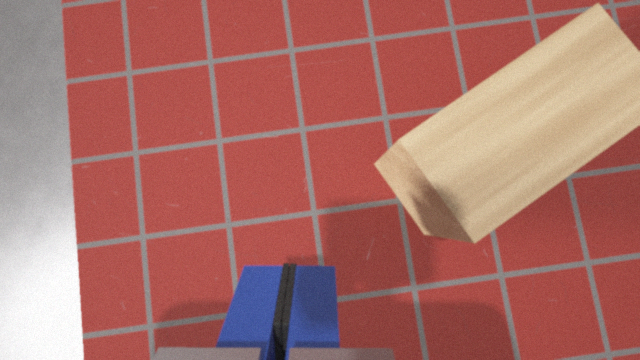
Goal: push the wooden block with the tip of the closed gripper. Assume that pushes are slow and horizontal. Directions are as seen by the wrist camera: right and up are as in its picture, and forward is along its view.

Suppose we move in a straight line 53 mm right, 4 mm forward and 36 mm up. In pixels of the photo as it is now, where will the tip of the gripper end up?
(451, 179)

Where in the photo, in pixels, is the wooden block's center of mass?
(497, 137)

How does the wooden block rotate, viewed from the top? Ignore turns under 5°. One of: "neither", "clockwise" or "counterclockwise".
neither

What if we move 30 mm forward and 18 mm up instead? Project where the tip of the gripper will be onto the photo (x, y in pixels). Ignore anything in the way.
(297, 224)

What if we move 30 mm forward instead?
(297, 266)

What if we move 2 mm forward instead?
(291, 289)

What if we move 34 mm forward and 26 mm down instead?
(298, 324)

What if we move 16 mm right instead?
(341, 291)
